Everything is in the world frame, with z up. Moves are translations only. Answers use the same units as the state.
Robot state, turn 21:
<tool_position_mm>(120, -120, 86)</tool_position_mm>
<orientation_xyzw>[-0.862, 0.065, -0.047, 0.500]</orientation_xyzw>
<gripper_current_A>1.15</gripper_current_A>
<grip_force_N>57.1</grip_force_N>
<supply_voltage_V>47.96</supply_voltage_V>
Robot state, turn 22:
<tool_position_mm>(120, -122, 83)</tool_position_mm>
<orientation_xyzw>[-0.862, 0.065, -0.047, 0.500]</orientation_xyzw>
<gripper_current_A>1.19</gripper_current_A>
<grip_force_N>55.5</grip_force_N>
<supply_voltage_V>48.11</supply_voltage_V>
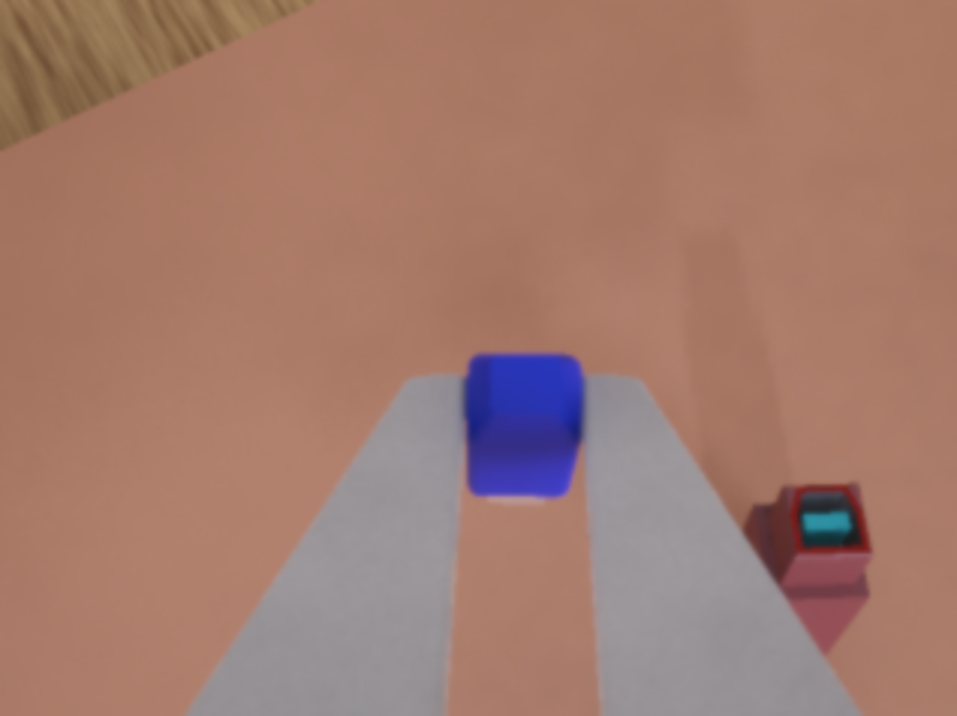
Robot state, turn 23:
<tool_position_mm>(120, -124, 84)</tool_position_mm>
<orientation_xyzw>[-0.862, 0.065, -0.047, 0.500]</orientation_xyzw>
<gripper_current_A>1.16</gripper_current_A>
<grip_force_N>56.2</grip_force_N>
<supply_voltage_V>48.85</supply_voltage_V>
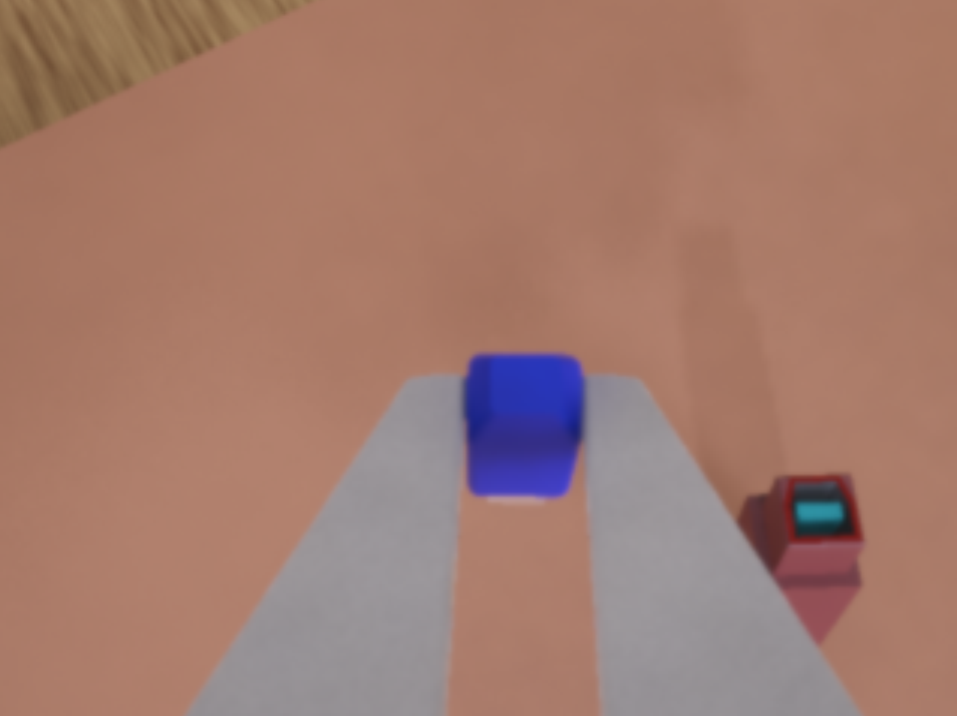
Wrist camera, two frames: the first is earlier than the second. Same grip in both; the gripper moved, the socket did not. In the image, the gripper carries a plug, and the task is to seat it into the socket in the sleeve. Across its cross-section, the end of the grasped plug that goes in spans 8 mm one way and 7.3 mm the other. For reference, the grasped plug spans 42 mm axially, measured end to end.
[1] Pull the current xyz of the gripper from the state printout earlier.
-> (120, -124, 84)
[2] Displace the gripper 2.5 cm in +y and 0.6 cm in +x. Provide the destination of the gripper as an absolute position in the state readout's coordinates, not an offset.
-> (126, -99, 84)
